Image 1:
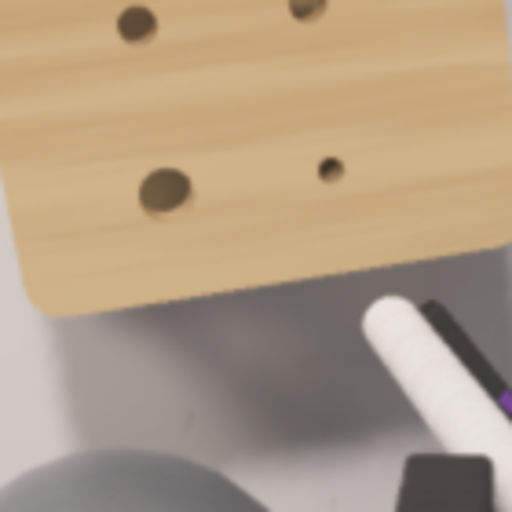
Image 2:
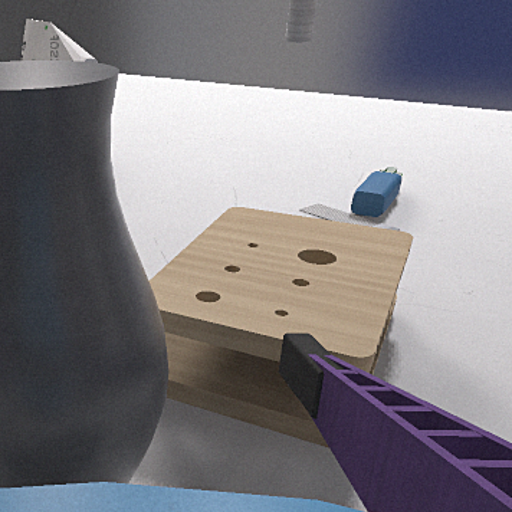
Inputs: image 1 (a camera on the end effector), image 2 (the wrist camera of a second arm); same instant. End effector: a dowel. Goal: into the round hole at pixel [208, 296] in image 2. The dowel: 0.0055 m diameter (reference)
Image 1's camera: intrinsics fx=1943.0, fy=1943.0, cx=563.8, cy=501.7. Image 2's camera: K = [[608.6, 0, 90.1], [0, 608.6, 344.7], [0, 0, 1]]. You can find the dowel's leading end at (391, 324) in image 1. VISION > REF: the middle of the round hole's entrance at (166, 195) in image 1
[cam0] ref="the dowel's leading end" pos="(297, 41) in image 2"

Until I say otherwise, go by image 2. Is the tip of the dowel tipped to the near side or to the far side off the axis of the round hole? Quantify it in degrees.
1° to the far side

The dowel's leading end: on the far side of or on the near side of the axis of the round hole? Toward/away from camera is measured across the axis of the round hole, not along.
Near side

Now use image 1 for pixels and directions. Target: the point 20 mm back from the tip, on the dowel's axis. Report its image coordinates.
(437, 383)

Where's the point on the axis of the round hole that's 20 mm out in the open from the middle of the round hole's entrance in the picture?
(181, 228)

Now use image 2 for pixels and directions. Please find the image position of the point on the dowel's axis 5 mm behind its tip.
(301, 15)

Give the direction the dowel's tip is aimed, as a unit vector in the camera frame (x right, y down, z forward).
[0.02, 0.84, 0.54]

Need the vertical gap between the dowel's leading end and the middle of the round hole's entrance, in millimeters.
67.0

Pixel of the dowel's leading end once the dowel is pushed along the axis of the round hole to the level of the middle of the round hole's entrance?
(260, 311)

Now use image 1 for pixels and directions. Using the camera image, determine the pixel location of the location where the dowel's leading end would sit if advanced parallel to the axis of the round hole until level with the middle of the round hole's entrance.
(292, 191)
